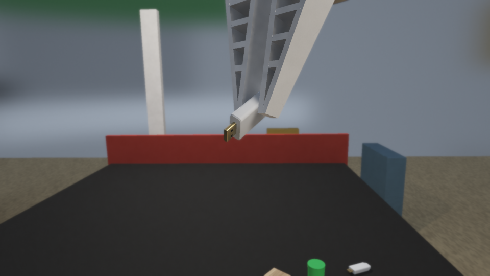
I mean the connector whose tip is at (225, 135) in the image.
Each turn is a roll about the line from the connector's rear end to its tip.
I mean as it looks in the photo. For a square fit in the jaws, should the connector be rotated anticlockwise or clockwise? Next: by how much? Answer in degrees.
anticlockwise, 31°

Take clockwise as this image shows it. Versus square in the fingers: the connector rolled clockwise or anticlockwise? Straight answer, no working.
clockwise

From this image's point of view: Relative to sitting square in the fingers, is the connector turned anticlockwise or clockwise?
clockwise
